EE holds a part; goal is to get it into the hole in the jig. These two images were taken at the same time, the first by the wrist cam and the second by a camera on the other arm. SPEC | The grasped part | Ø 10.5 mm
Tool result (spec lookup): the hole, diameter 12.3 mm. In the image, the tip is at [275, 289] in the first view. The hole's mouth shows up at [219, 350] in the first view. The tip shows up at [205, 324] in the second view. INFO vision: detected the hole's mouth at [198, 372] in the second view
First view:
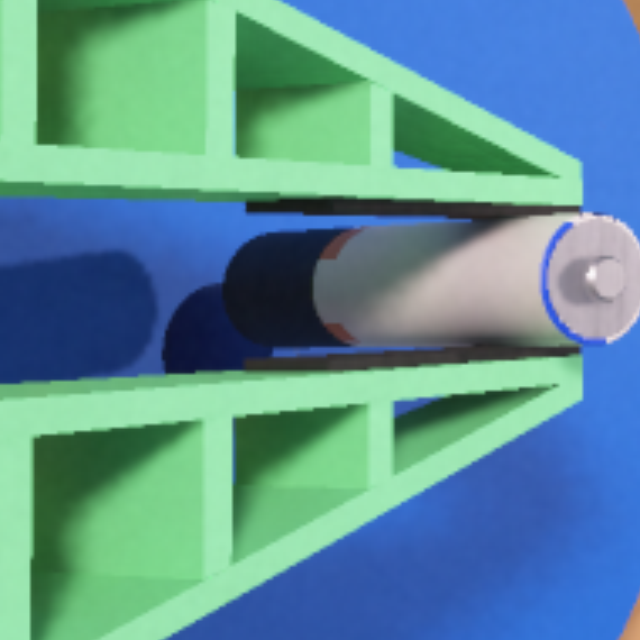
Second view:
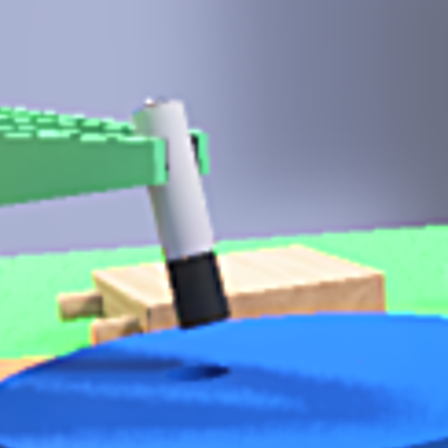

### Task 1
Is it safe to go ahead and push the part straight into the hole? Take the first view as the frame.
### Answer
No. Swing the part's back end 12 degrees away from the viewer, pivoting on its tip. Move the part 5.5 mm toward the bottom of the picture and 1.3 mm away from the viewer. Then slide it straight in.
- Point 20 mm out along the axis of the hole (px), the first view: [386, 349]
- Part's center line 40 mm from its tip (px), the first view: [565, 280]
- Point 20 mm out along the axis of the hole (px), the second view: [192, 269]
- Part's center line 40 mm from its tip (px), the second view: [160, 126]
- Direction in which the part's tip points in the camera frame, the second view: [0.24, 0.97, -0.06]
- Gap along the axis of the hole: 8.1 mm
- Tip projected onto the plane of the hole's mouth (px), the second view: [208, 365]
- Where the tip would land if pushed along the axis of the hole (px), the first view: [208, 290]
